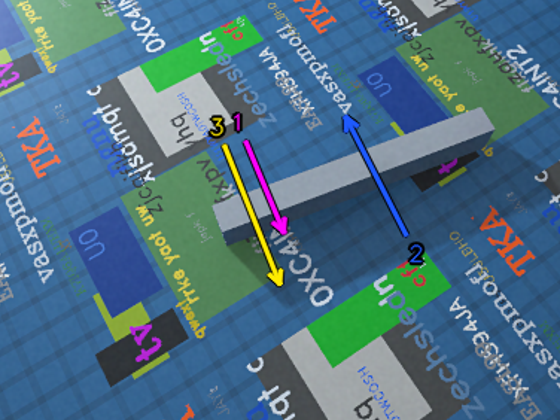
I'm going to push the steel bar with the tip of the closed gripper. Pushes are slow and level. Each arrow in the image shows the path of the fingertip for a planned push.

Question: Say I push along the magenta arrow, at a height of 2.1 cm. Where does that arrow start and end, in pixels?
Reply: From (245, 142) to (283, 231)

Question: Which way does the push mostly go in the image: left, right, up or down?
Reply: down

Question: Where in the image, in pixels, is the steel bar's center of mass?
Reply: (356, 174)

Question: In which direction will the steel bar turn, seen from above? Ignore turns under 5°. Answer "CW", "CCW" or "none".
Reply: CCW
